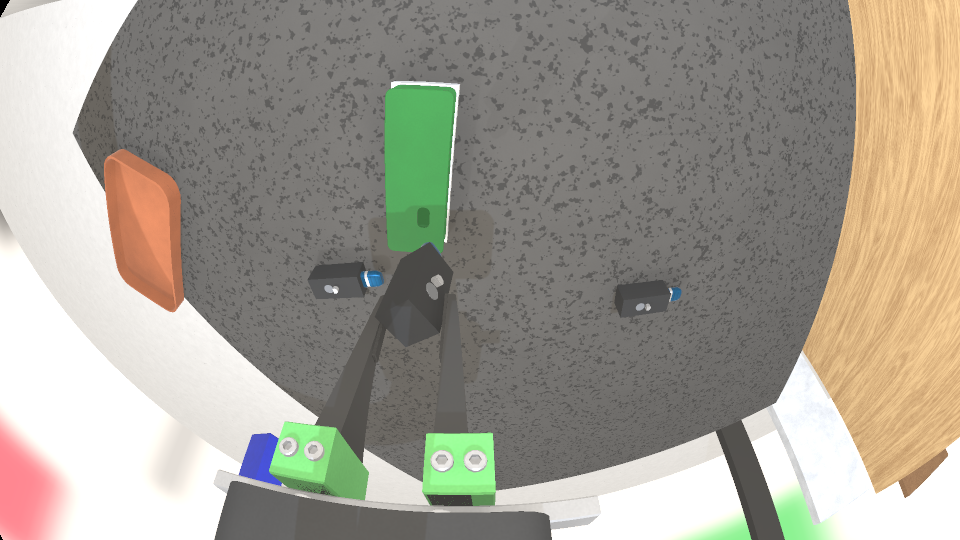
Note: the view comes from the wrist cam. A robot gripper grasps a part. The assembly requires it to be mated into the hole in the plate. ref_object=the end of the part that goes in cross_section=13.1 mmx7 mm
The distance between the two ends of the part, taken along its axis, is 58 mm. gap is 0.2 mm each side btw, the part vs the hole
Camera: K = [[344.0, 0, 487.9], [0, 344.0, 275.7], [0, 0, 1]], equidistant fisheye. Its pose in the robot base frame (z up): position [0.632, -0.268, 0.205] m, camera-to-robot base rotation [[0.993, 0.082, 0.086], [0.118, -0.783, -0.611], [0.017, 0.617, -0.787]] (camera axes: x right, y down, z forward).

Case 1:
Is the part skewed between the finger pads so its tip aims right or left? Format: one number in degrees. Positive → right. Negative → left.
5
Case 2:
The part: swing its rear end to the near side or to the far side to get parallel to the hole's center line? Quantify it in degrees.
Far side, 2°
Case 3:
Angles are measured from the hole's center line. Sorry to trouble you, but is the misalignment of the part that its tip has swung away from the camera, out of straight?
Yes
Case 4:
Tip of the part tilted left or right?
Right
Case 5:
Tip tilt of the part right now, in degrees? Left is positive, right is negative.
-4°
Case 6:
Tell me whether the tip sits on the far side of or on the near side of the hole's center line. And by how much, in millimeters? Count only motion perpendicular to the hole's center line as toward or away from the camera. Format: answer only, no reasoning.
Far side, 1.1 mm
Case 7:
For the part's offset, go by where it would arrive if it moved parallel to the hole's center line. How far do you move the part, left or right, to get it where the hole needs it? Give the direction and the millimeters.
9.3 mm left
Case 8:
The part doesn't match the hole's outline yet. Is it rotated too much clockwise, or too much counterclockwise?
It's rotated too much counterclockwise.
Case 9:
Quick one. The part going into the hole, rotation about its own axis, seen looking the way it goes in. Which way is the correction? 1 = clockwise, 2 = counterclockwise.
1
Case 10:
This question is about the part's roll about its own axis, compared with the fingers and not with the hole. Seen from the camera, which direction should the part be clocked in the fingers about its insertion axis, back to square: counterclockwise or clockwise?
clockwise
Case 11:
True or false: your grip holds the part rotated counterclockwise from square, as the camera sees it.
True
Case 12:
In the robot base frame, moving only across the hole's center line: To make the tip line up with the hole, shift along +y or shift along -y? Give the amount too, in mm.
+y, 2.9 mm
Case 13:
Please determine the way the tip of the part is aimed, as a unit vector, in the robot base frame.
[0.07, -0.04, -1.00]
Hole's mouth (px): (423, 217)
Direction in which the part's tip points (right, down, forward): [0.05, -0.58, 0.82]
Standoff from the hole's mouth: 28.3 mm
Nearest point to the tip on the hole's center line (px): (415, 243)
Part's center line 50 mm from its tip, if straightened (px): (419, 316)
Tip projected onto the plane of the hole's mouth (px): (438, 223)
